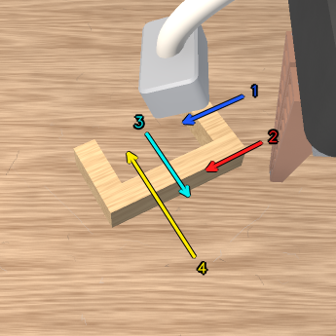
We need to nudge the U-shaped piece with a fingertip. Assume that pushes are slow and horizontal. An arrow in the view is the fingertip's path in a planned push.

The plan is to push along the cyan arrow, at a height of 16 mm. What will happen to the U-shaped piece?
It slides along with almost no turn.
